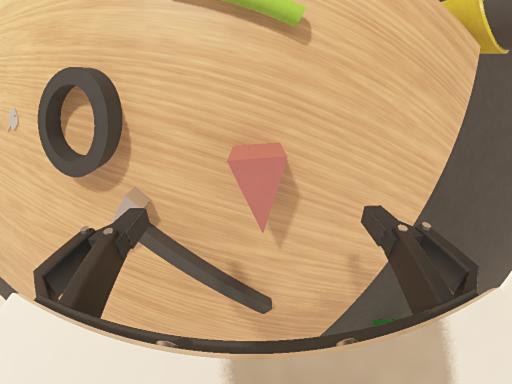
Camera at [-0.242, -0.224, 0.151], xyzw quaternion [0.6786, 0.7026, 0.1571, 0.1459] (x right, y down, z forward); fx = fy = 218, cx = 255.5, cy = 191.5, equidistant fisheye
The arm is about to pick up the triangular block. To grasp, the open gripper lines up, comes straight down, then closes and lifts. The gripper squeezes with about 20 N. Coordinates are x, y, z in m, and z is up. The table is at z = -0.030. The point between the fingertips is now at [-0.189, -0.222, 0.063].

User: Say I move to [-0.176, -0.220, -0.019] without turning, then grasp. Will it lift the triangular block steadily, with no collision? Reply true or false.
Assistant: true

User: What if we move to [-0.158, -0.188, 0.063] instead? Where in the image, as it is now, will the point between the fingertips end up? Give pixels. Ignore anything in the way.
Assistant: [312, 264]

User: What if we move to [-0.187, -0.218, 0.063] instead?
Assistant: [262, 221]

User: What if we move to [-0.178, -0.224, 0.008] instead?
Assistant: [251, 190]

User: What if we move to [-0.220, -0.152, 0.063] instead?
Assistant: [398, 163]

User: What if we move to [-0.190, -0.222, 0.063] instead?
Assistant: [255, 215]

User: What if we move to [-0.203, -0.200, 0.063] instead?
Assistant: [305, 191]

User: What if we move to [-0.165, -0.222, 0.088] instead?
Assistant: [253, 291]
